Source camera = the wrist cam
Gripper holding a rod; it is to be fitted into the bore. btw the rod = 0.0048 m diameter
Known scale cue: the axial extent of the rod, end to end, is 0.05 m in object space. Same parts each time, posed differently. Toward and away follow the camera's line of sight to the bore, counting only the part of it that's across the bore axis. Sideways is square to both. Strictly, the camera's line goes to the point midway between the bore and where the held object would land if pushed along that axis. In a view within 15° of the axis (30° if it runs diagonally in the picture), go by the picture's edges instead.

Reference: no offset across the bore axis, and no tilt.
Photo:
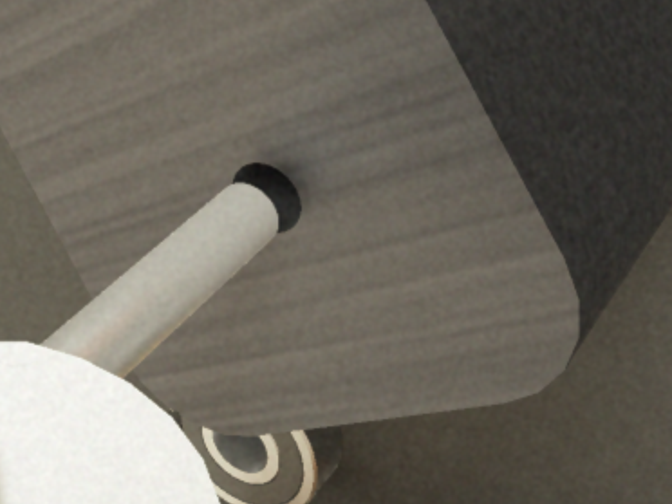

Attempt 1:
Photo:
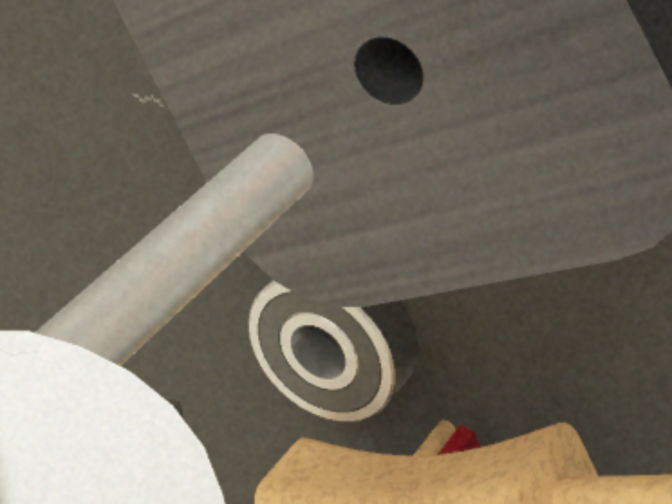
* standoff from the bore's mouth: 16 mm

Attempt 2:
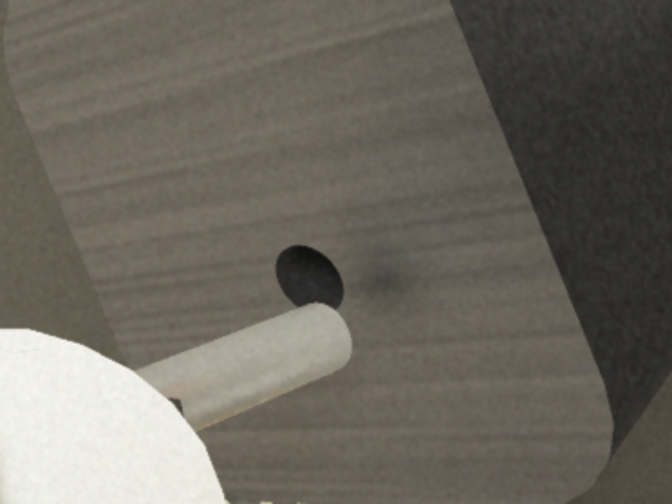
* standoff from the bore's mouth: 4 mm

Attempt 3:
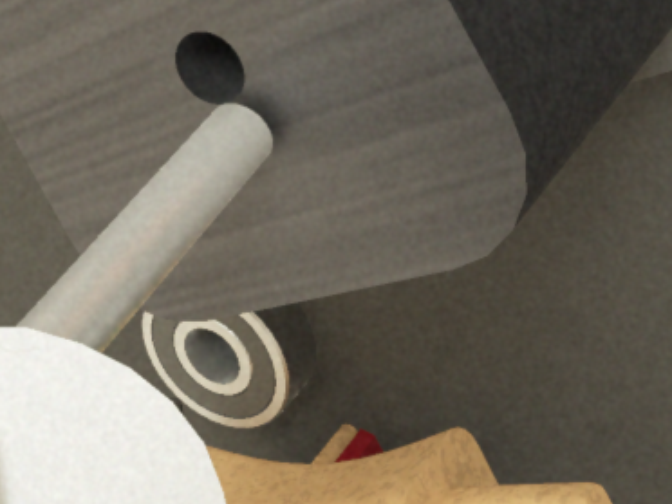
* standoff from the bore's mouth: 0 mm

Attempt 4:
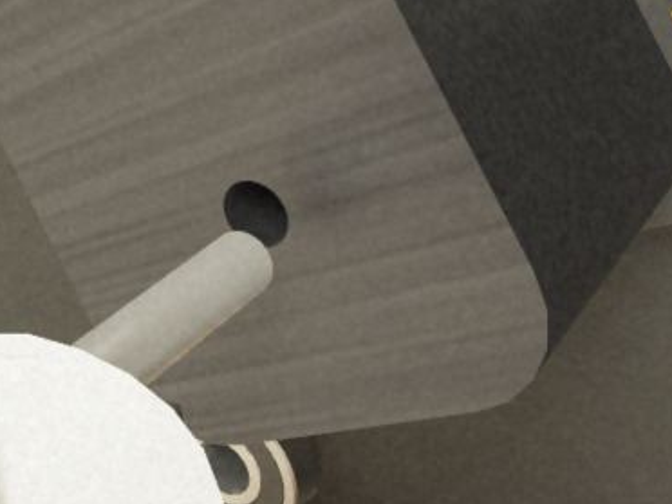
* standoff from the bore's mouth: 6 mm

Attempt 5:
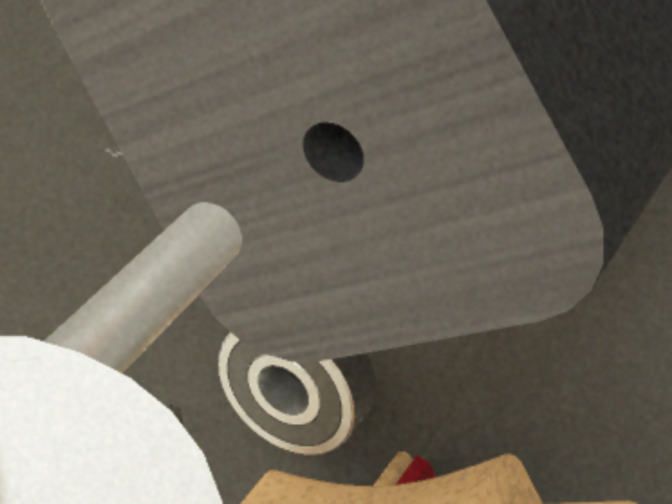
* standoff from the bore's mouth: 20 mm

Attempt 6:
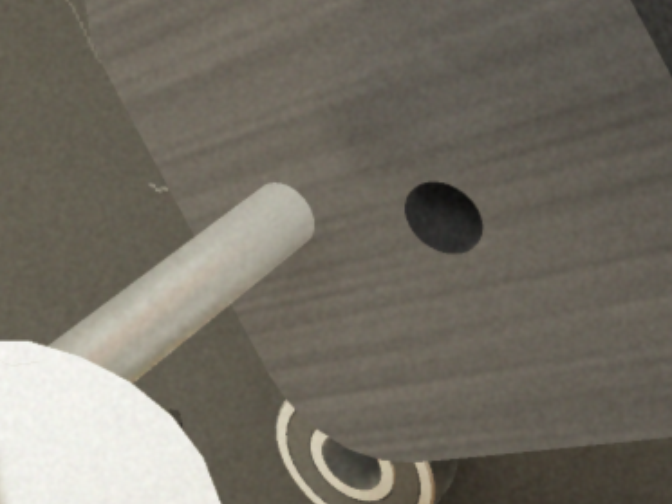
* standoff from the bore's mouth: 7 mm

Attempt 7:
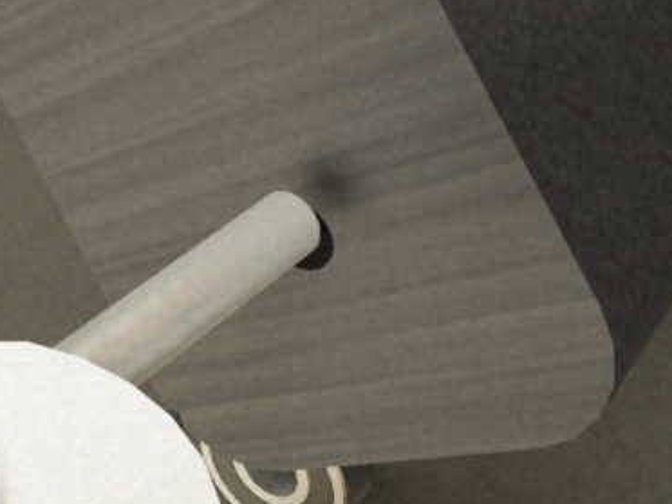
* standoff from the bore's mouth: 2 mm
